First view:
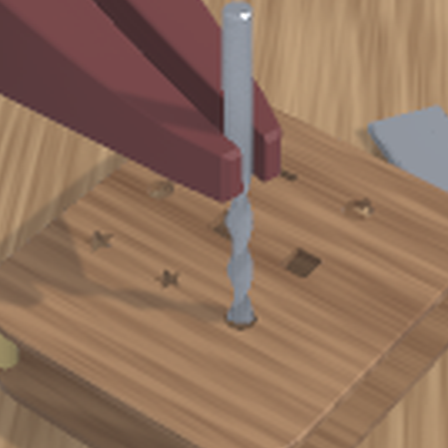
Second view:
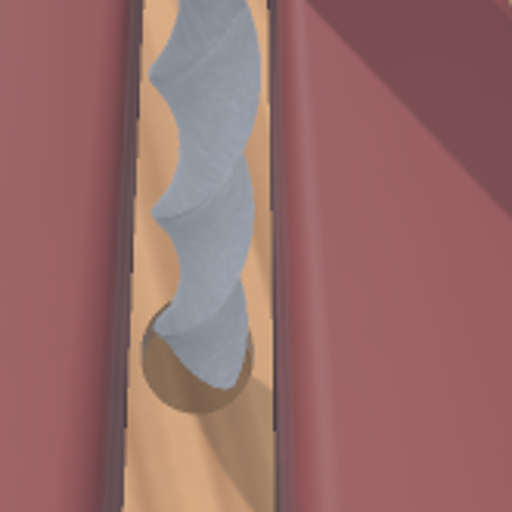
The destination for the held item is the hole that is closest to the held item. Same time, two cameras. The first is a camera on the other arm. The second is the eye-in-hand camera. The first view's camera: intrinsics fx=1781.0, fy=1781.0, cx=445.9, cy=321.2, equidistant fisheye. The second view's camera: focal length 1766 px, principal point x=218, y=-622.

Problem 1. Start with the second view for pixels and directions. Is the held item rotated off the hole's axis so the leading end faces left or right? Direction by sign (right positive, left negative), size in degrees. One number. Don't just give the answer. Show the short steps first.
Leading end at x=200, y=351
30 mm back along its center line: x=205, y=30
If it were straight, that would be at x=204, y=30
The difference has a component of 0.6 px right
At about 24.79 px/mm, that's 0.6 / 24.79 = 0.0 mm
Its upper end leans asin(0.0 / 30) = 0° that way
Answer: 0
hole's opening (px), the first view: x=240, y=318
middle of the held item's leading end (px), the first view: x=240, y=318
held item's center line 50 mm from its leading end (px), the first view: x=237, y=103
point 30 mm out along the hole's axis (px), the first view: x=239, y=195
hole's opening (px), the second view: x=197, y=352
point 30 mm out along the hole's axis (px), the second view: x=200, y=32
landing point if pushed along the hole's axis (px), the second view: x=200, y=352
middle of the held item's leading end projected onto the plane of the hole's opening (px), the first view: x=240, y=319

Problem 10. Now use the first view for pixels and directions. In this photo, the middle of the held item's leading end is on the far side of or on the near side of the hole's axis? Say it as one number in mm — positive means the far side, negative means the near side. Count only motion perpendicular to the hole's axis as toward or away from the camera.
-0.1
